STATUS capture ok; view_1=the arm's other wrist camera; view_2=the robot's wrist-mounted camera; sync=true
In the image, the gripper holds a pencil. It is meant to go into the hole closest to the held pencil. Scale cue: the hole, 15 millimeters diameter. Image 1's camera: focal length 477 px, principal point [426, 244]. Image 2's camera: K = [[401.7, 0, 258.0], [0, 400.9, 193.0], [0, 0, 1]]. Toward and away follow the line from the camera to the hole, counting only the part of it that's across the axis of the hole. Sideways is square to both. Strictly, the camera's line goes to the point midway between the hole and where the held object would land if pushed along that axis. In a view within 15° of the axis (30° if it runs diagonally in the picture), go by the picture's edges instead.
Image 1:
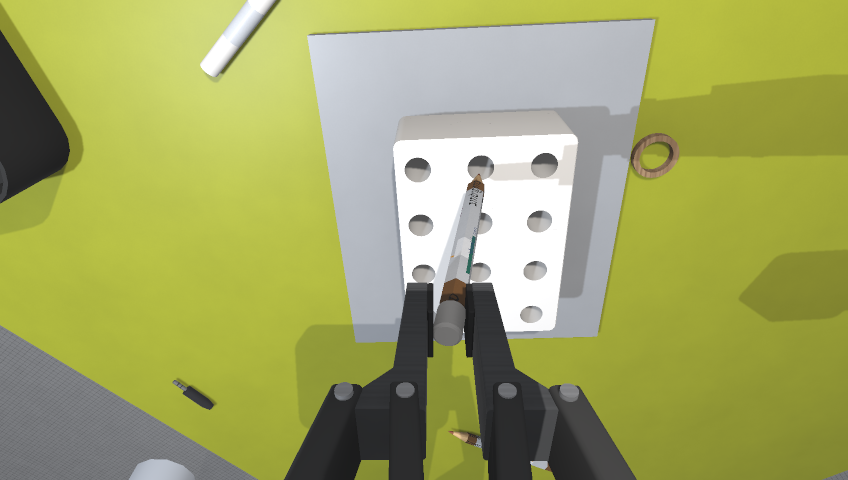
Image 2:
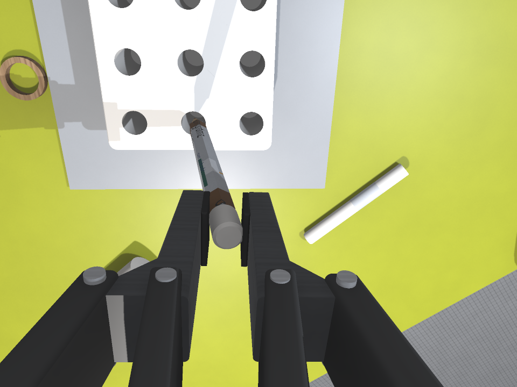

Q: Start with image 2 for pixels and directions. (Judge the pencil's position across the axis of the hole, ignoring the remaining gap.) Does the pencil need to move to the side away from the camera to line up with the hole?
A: Yes

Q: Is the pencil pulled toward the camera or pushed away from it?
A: pulled

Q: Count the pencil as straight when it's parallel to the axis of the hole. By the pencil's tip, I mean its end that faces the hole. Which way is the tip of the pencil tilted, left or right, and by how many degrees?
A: Left, 9 degrees
